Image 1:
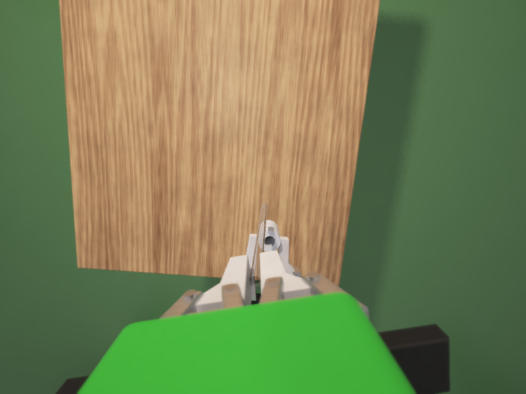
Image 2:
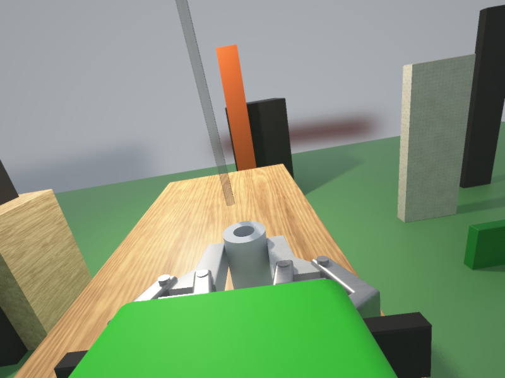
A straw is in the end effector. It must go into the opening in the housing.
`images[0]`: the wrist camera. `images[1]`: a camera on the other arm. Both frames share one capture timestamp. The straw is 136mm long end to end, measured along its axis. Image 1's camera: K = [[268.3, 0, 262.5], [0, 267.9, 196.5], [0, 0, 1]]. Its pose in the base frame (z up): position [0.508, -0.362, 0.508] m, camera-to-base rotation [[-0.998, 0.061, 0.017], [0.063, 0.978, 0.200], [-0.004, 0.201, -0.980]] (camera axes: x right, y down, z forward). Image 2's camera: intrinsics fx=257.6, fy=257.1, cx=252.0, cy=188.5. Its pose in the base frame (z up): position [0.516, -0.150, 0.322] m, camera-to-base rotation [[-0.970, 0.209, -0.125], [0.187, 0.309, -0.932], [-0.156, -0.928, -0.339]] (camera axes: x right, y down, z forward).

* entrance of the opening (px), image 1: (269, 241)
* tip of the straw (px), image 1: (264, 205)
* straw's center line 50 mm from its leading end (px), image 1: (262, 222)
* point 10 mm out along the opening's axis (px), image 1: (269, 245)
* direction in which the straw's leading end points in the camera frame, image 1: [0.04, -0.23, 0.97]
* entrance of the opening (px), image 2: (243, 231)
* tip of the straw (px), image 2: (230, 203)
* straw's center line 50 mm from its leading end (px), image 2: (211, 125)
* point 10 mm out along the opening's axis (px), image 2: (240, 213)
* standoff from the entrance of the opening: 0.9 mm
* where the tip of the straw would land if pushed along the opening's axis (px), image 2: (230, 205)
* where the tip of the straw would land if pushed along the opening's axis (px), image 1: (264, 205)

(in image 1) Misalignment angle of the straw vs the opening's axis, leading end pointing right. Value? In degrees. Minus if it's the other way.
+3

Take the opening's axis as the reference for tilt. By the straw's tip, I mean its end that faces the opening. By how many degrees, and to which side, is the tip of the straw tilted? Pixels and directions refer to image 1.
3° to the right

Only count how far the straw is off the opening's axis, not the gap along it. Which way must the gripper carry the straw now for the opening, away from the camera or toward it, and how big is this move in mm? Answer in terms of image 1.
Away from the camera, 36.9 mm.

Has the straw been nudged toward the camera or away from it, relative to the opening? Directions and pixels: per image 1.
Toward it

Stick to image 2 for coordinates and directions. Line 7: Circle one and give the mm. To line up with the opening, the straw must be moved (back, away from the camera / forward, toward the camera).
Forward, toward the camera, 36.7 mm

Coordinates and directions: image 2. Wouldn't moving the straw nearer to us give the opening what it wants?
Yes

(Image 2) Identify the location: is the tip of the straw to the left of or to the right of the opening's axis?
left
